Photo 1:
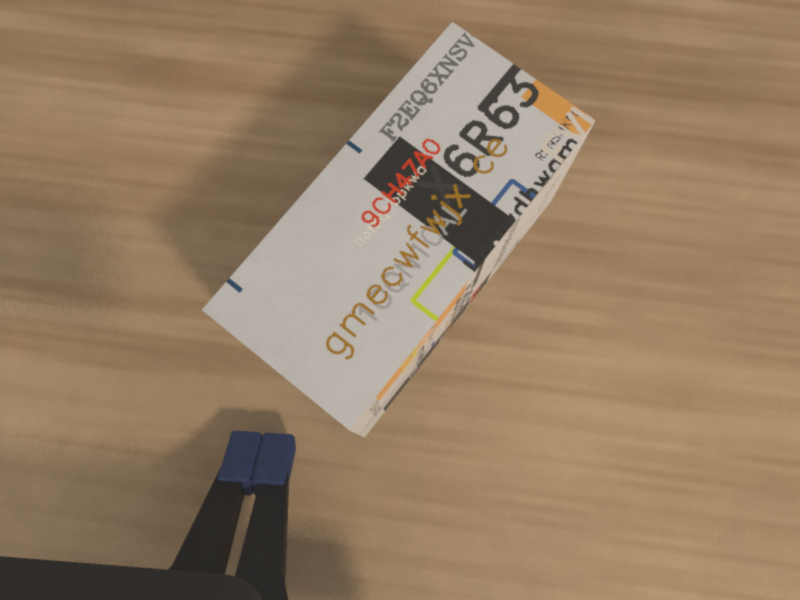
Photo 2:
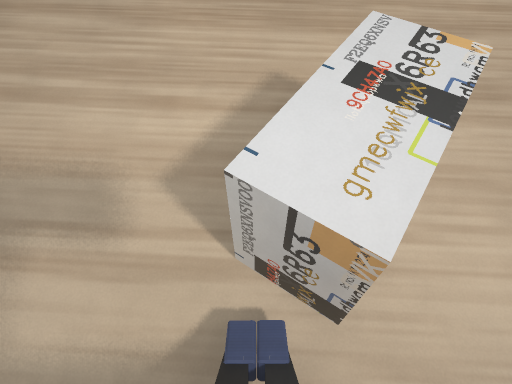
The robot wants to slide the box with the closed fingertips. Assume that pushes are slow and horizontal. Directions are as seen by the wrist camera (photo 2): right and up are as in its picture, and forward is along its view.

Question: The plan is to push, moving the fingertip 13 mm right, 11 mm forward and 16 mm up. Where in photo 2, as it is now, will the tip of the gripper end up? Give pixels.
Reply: [295, 269]

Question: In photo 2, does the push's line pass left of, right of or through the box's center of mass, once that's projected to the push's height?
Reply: Through it

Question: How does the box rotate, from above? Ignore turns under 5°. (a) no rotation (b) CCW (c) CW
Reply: a
